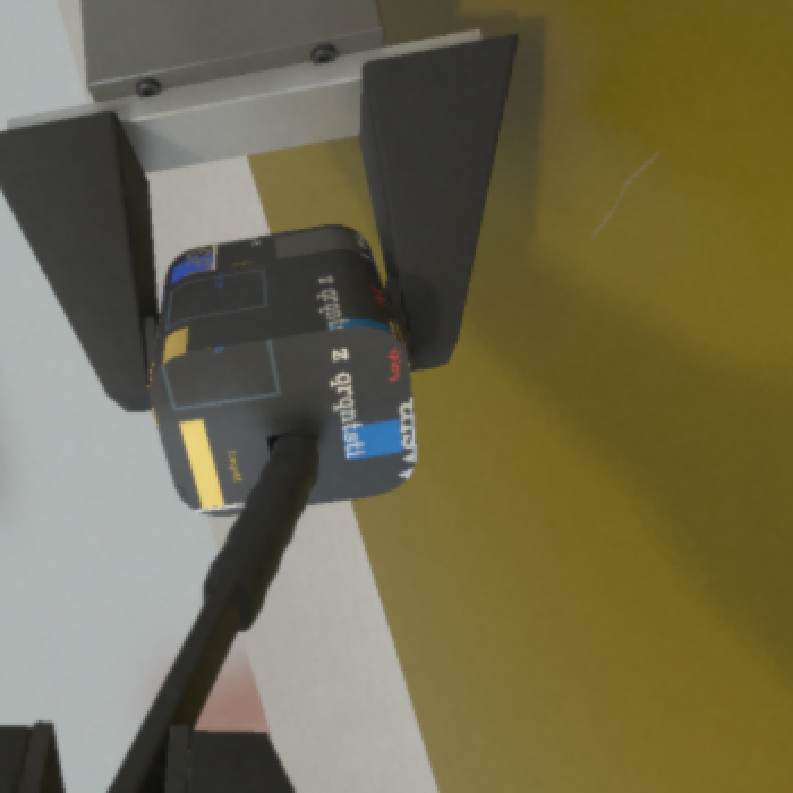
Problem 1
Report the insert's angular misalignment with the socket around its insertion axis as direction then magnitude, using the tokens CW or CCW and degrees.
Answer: CW 9

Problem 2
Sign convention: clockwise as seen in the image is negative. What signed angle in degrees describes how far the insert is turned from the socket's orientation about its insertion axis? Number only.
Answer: -9

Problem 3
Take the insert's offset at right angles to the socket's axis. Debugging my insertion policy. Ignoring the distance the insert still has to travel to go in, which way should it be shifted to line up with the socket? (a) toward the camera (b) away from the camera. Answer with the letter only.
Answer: b

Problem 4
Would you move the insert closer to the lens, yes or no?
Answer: No

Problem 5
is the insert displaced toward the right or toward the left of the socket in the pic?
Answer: toward the right

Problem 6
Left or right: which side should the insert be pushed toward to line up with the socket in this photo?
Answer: left

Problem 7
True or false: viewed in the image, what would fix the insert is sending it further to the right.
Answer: False

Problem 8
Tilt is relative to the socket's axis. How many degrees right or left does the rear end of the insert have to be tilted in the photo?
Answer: 20° right.

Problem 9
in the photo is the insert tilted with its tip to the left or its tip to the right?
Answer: right

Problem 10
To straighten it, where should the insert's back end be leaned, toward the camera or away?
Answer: It should be leaned away from the camera.
